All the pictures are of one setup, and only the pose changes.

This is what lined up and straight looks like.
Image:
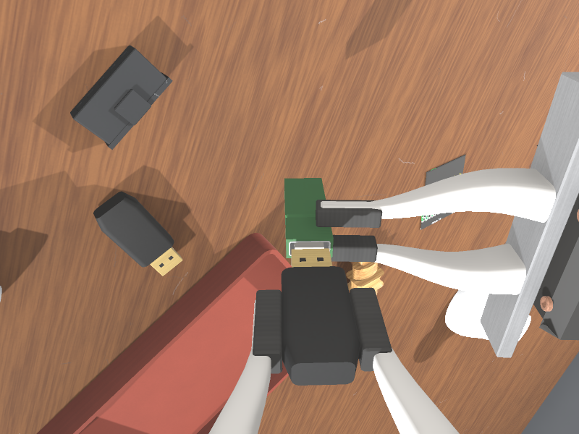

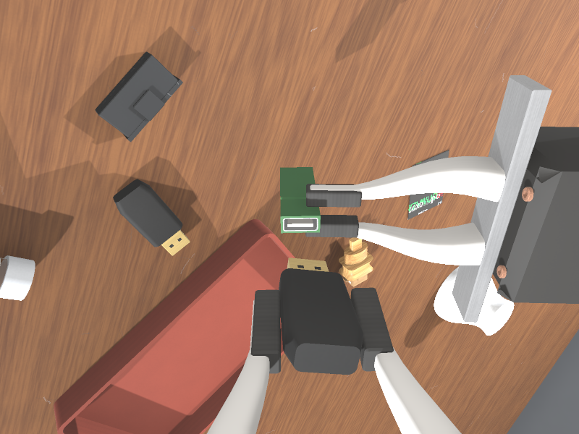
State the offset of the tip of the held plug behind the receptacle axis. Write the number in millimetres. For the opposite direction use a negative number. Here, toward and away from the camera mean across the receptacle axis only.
-2.7
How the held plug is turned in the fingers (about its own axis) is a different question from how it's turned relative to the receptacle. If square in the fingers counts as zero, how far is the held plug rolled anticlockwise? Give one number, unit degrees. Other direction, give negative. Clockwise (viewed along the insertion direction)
-8
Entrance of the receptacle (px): [300, 224]
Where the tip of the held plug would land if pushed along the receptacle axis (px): [301, 218]

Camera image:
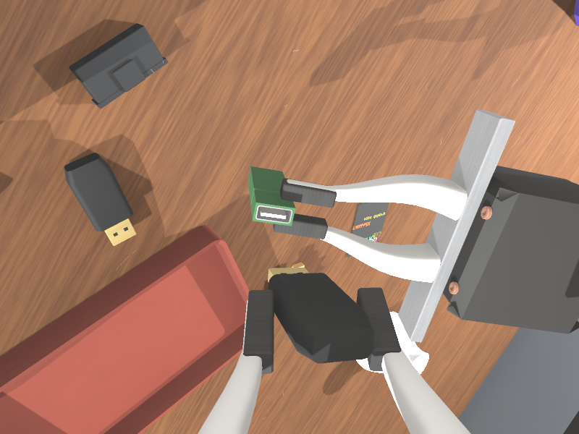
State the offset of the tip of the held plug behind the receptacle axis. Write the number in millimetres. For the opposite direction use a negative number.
7.6
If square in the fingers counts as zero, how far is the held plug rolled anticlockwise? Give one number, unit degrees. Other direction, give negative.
-6
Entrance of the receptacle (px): [274, 214]
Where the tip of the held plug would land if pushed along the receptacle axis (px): [276, 232]

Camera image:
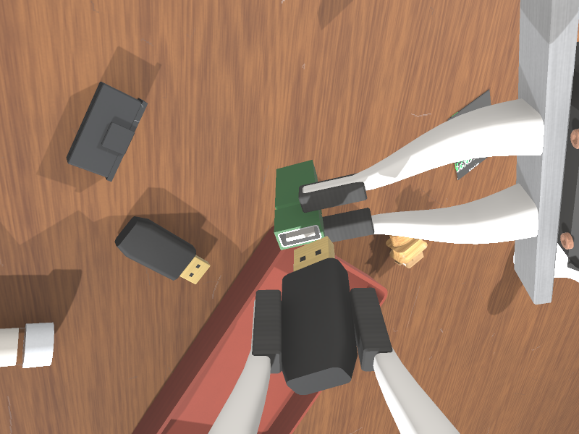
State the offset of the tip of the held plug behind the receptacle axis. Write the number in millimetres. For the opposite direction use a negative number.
0.8
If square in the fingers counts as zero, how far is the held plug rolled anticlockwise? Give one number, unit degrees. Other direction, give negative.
31
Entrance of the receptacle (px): [299, 236]
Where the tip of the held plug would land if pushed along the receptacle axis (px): [312, 237]

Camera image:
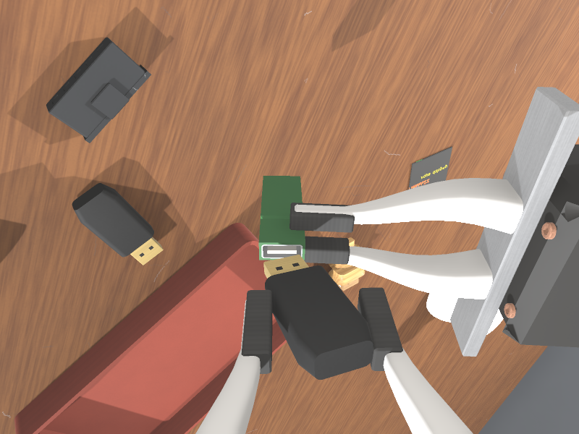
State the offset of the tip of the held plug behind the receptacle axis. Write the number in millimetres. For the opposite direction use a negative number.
0.0
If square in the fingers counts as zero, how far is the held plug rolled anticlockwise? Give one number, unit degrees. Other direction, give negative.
2
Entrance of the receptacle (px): [282, 251]
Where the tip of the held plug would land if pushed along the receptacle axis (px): [282, 251]

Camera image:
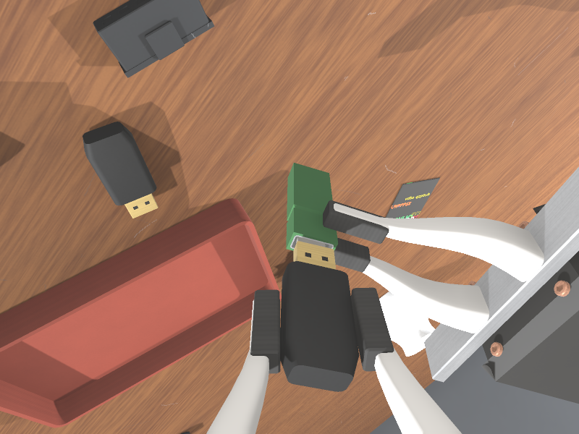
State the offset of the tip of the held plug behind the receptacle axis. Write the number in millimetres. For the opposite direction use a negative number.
-1.5
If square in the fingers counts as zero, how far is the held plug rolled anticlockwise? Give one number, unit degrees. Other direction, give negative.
-17
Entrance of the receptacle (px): [312, 246]
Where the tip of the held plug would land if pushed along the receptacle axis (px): [313, 242]

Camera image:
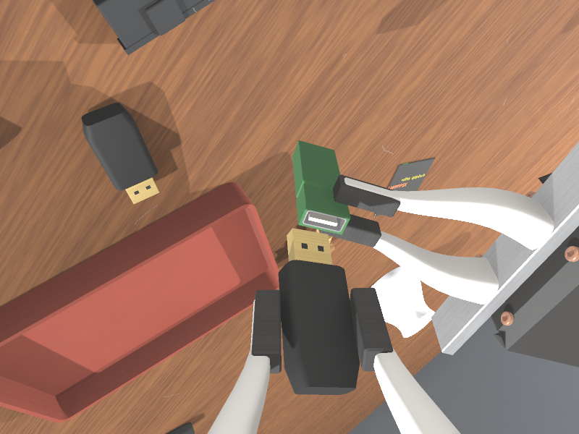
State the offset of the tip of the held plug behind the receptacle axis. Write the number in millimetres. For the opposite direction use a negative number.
-2.2
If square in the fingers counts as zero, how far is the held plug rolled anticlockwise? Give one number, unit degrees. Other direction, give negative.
-23
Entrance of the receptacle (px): [324, 221]
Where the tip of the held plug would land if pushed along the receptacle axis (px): [305, 218]

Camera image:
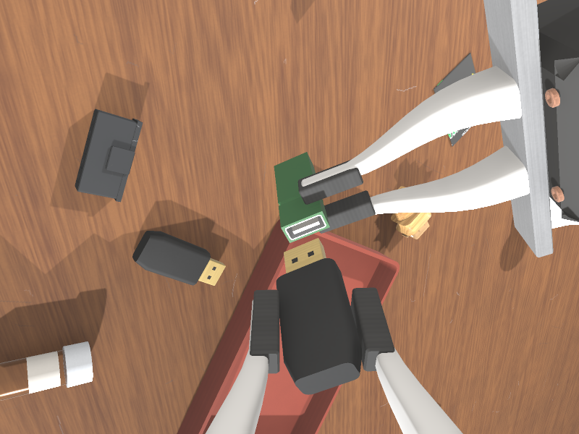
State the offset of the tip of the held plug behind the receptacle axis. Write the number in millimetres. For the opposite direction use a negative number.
-1.5
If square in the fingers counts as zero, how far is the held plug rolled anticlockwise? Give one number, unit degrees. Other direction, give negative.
25
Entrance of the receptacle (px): [305, 227]
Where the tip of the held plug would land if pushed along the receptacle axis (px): [299, 225]
